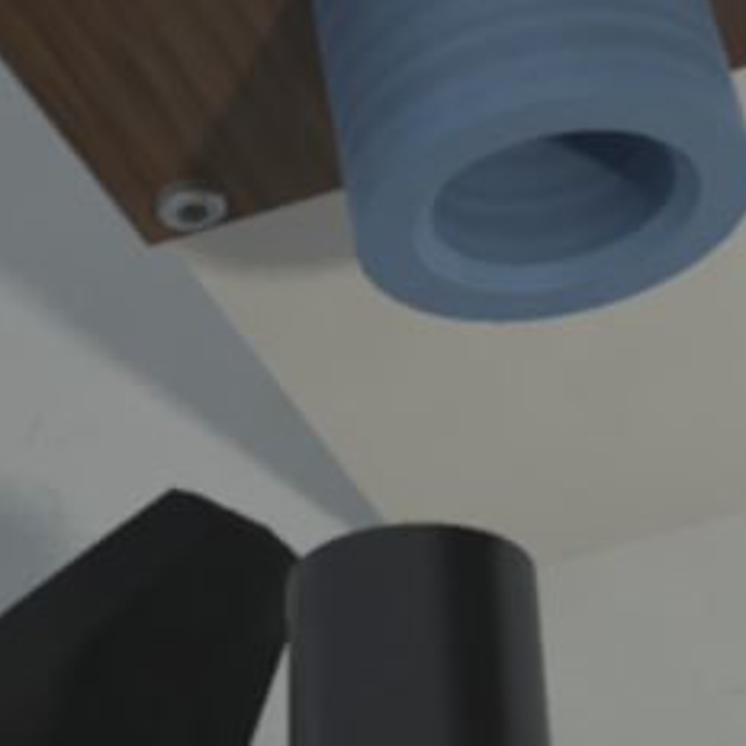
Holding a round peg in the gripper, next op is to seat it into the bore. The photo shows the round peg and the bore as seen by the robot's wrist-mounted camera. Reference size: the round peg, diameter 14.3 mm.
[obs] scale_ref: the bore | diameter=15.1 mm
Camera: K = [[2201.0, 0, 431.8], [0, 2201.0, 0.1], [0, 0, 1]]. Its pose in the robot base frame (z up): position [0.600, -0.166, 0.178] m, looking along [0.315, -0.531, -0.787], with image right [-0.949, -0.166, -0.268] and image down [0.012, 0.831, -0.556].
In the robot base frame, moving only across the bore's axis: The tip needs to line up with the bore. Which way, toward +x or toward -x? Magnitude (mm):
12.7 mm -x
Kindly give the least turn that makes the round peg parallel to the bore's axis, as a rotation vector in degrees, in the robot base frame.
[-4, -2, 6]
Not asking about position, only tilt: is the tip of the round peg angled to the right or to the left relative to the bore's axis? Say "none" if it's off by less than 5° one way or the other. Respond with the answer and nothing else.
right
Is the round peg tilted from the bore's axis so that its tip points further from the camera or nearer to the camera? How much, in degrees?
4° further
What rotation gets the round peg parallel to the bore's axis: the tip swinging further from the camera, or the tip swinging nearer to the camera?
nearer
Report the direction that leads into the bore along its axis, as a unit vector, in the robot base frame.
[0.34, -0.94, 0.00]
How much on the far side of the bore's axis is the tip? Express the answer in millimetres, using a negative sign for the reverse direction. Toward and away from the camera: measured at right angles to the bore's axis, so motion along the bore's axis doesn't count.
6.3
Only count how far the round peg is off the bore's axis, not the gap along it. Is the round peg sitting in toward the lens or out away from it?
out
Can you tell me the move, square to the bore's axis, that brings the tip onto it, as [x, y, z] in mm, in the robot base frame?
[-12.7, -4.6, 4.2]
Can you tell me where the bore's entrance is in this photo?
(558, 215)
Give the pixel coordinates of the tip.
(412, 581)
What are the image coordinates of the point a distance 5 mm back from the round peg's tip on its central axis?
(415, 665)
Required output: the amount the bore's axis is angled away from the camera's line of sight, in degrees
59
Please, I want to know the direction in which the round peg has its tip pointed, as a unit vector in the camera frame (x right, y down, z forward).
[-0.05, -0.76, 0.65]
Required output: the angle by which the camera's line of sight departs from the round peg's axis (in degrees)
64
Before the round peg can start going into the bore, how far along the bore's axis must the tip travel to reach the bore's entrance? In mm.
18.0 mm
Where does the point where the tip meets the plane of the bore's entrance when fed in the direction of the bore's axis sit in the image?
(365, 309)
